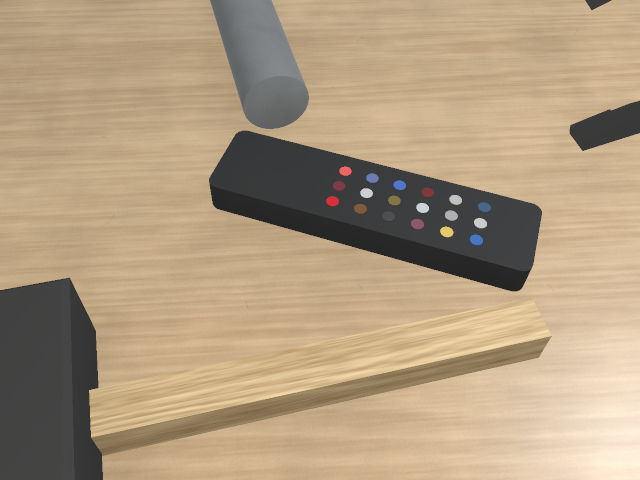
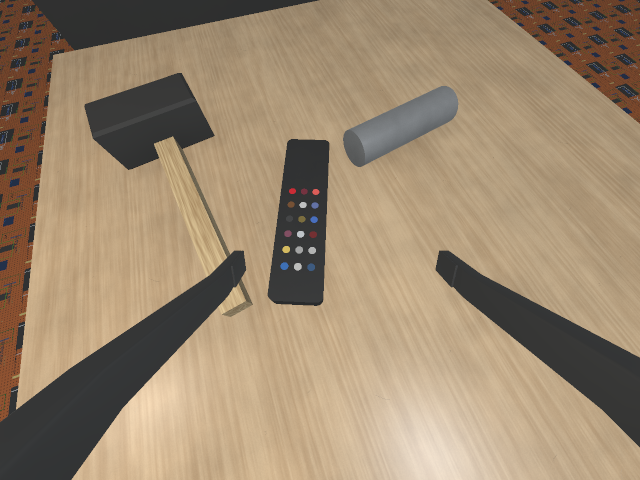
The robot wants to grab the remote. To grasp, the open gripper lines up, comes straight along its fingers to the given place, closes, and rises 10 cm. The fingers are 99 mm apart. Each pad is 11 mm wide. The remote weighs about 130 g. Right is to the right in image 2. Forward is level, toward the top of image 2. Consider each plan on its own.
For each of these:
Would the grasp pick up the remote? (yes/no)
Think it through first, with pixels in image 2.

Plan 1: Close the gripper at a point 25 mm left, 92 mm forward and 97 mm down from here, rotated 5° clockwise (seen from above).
Open fingertips: (259, 201) and (354, 208)
Their height above the table: 11 mm
Way in: clear.
The fingers overlap it by 17 mm from their tips.
Width at the pads: 48 mm
Once gripped, the pads press on it head-on.
Weight: about 130 g
Center of mass: (303, 213)
The pads can hold that.
Answer: yes

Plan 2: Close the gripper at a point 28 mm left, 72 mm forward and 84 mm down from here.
Open fingertips: (250, 216) and (353, 216)
Their height above the table: 24 mm
Way in: clear.
Between the pads: nothing. They close 1 mm short of it.
Answer: no

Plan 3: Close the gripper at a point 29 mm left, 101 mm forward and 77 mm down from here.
Open fingertips: (251, 187) and (352, 186)
Their height above the table: 31 mm
Way in: clear.
Between the pads: nothing. They close 10 mm to the side of it.
Answer: no
